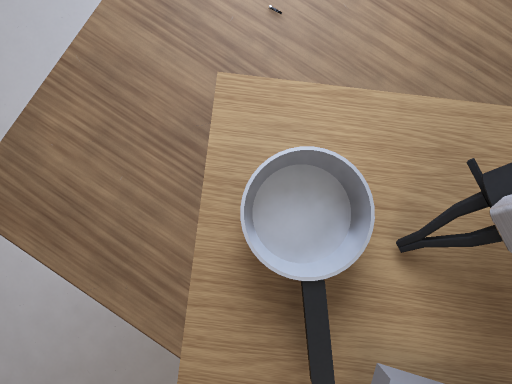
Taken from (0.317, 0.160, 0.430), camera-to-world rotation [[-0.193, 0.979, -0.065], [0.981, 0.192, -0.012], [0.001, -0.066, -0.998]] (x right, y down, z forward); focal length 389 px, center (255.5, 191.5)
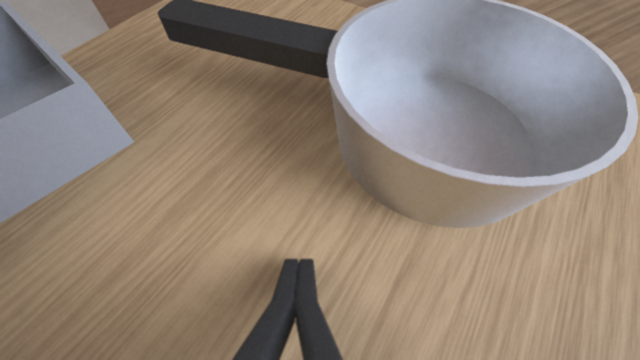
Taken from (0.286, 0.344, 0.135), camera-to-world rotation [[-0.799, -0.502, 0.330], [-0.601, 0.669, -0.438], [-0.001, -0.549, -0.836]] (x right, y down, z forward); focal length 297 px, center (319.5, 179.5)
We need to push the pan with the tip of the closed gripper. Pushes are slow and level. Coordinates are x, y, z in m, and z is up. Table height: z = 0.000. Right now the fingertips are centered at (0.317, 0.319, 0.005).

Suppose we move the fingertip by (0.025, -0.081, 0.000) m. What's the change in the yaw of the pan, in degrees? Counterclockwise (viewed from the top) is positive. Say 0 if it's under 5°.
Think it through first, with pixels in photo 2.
The push goes from (299, 270) to (353, 133).
In photo 2, it goes mostly up.
The center of mass is at (432, 112). Projected to the push's height, it's at (424, 129).
The push's line passes left of the center of mass.
Pushing up, left of the center of mass, turns it clockwise.
Answer: -16
